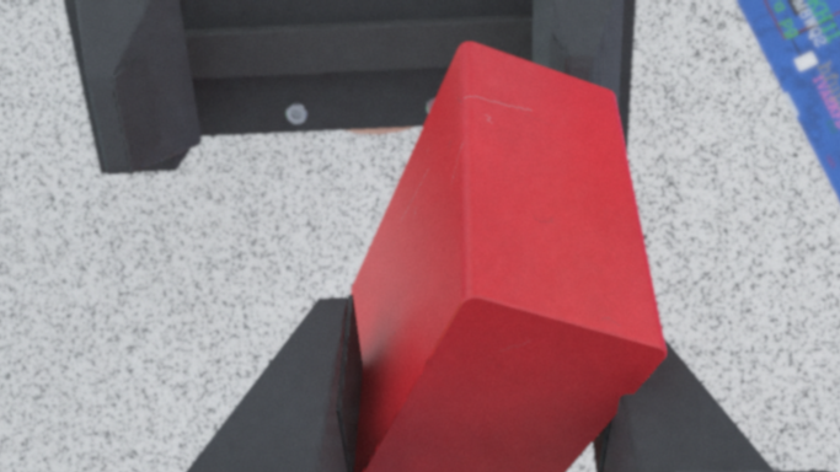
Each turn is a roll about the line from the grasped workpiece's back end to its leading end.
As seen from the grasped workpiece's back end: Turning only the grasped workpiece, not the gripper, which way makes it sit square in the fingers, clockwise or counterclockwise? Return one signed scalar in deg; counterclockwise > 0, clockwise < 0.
23
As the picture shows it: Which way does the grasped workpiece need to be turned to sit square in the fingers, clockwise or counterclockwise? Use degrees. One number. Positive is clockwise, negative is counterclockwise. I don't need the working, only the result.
-23
